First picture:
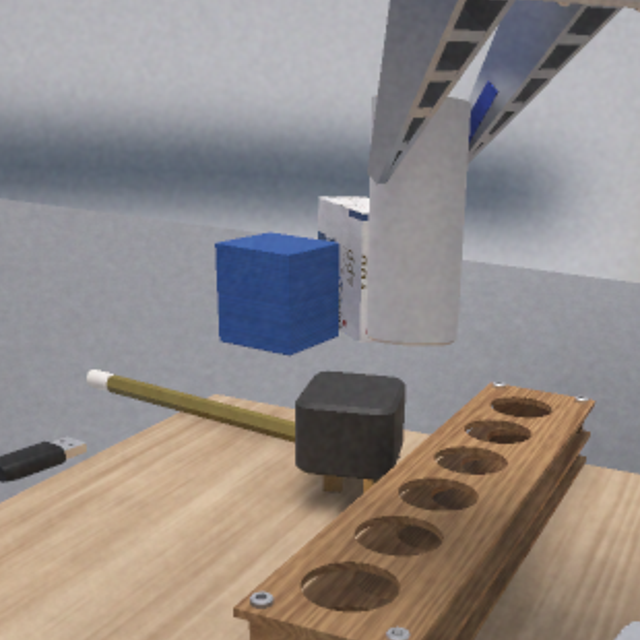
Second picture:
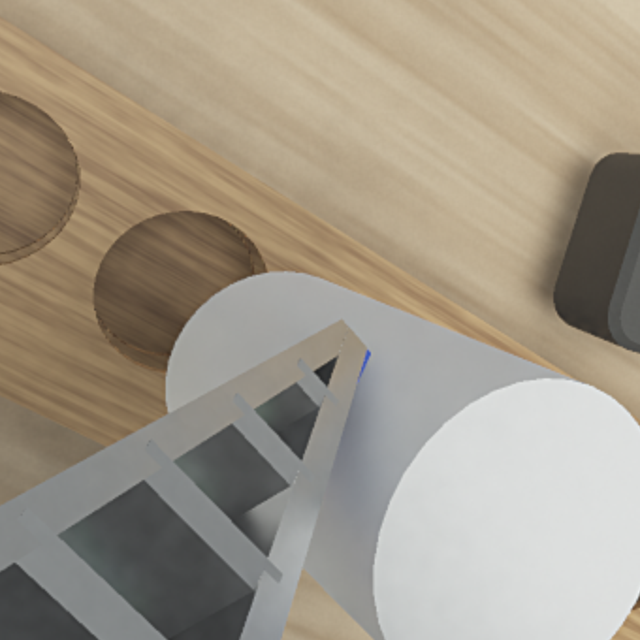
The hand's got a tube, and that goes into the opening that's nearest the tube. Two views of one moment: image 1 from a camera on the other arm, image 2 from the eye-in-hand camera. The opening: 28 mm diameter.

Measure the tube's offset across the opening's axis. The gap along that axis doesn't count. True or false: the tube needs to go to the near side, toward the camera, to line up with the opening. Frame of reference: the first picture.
True
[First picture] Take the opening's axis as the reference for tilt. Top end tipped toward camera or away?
away
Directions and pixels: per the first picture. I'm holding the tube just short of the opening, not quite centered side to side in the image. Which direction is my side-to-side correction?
Leftward.
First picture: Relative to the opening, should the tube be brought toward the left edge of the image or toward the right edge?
It should be brought toward the left edge.
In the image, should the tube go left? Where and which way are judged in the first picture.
Yes
